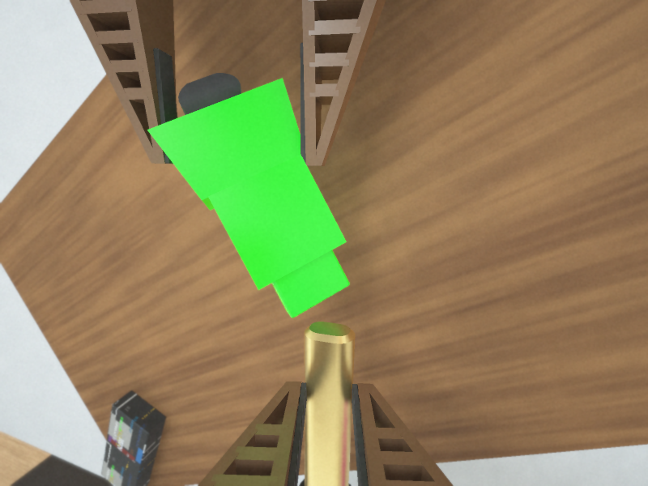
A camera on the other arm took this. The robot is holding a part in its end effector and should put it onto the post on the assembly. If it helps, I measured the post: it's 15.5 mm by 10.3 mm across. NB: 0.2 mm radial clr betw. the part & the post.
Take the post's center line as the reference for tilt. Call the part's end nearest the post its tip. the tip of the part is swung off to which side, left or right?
right

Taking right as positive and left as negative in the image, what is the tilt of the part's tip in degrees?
29°

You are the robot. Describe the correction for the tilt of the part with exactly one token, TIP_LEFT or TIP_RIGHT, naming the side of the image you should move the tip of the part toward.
TIP_LEFT

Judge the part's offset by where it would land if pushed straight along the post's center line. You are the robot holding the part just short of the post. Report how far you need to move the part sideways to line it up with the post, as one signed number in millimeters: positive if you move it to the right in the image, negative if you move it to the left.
+4.0 mm

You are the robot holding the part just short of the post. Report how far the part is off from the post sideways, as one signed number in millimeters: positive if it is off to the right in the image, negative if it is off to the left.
-4.0 mm

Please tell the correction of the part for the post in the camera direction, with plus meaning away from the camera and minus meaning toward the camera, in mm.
-6.9 mm

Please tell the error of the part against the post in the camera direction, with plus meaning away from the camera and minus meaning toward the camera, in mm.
+6.9 mm

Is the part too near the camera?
No

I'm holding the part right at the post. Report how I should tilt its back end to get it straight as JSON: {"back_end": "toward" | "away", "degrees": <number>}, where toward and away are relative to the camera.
{"back_end": "toward", "degrees": 11}
